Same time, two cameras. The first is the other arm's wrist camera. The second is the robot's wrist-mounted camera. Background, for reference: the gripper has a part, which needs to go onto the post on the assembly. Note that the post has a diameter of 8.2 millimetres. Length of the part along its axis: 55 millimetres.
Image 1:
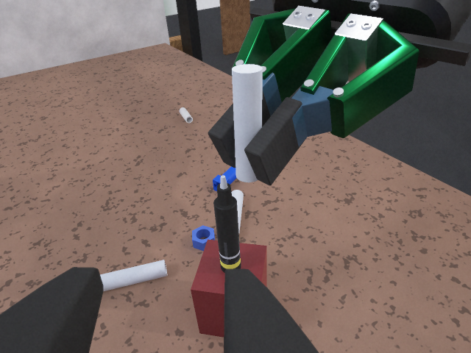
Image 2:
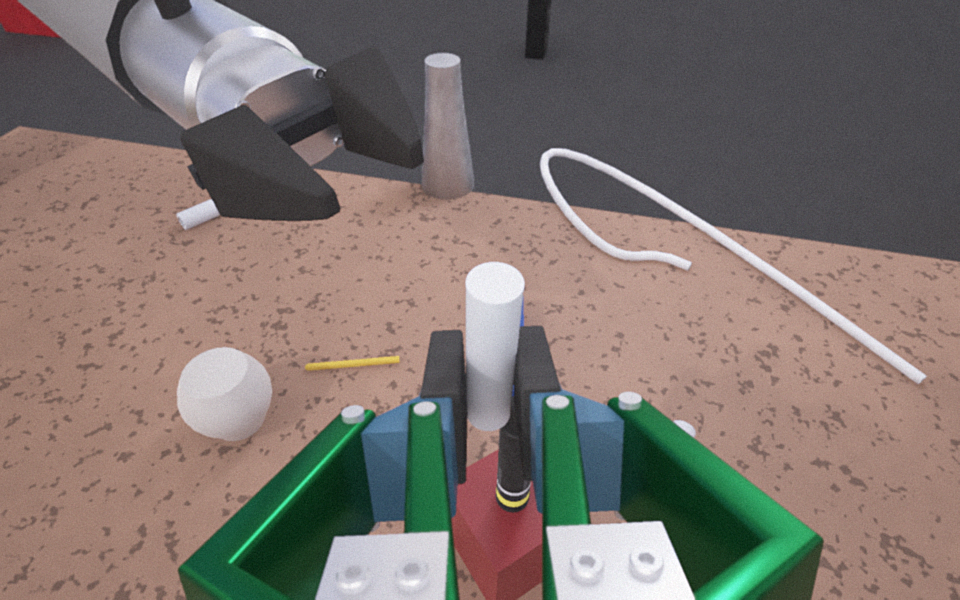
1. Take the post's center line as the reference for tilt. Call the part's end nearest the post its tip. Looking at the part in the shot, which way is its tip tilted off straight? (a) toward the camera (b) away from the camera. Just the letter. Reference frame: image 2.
b

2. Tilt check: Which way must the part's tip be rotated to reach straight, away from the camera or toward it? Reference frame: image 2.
The tip must be rotated 2° toward the camera.

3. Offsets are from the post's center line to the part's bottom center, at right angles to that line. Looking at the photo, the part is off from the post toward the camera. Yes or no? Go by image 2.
Yes

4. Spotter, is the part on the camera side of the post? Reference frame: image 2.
Yes

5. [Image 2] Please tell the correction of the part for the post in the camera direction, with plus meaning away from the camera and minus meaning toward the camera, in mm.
+9 mm

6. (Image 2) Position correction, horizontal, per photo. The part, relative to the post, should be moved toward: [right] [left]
Right

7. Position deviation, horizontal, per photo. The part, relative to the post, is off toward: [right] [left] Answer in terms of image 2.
Left
